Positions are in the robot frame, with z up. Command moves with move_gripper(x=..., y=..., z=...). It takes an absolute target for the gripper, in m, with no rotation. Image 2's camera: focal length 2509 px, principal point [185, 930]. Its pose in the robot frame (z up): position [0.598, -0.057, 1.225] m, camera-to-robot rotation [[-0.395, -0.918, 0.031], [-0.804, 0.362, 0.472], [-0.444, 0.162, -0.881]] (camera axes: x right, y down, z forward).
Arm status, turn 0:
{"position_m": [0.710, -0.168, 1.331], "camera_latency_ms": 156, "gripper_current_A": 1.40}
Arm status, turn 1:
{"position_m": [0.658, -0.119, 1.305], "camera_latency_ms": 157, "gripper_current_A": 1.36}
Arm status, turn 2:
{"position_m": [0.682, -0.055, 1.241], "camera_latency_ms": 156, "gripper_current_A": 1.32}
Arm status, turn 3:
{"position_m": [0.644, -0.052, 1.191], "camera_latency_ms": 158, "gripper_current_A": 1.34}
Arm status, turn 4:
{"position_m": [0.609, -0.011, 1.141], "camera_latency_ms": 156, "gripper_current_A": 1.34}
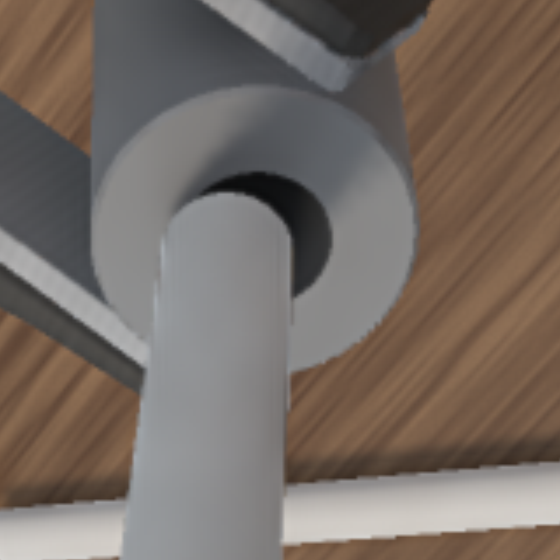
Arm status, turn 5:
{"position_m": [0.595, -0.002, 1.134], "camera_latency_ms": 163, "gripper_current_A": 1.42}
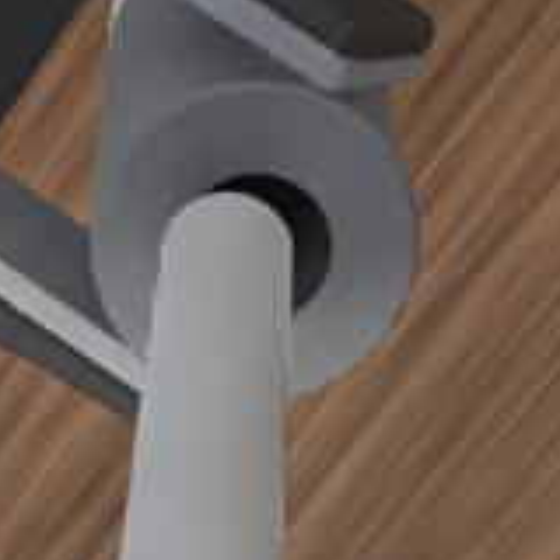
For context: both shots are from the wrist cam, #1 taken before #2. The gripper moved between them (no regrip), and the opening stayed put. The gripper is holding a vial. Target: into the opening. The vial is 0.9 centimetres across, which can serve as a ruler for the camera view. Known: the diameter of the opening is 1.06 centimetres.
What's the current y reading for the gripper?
-0.002

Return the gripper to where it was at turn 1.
move_gripper(x=0.658, y=-0.119, z=1.305)

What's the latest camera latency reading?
163 ms
